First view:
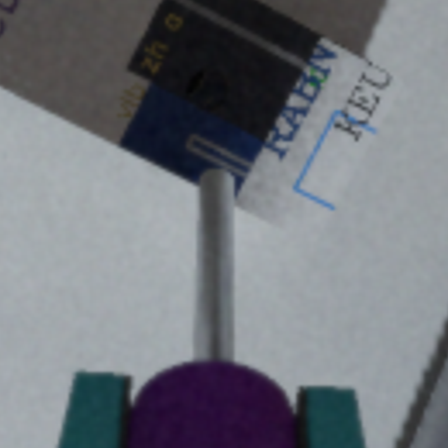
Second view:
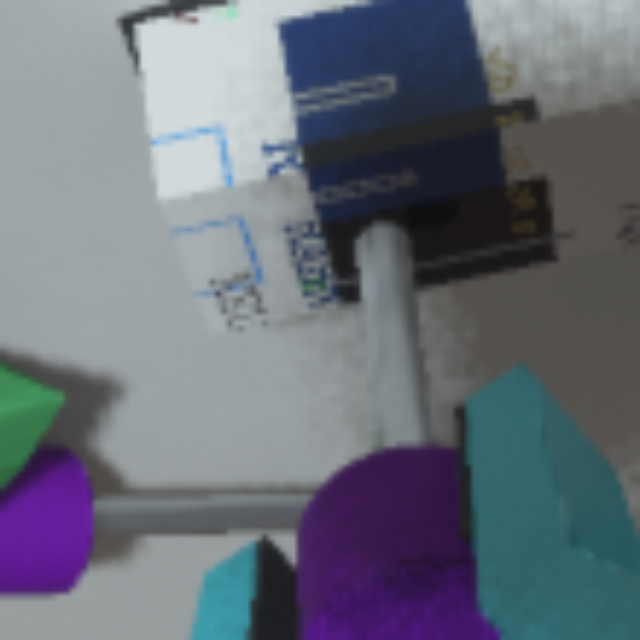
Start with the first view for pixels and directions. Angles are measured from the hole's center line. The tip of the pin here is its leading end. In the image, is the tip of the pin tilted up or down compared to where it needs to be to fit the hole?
up
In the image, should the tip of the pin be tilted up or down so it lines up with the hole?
down
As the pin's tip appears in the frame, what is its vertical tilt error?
Tip tilted up
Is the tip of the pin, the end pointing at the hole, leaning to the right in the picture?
Yes
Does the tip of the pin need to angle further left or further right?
Further left
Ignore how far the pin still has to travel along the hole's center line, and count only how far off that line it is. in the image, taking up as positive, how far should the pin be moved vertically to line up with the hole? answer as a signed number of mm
+10 mm
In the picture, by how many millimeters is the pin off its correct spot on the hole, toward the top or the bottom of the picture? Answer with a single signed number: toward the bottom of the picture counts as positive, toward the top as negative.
+10 mm
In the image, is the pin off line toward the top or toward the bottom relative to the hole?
Toward the bottom
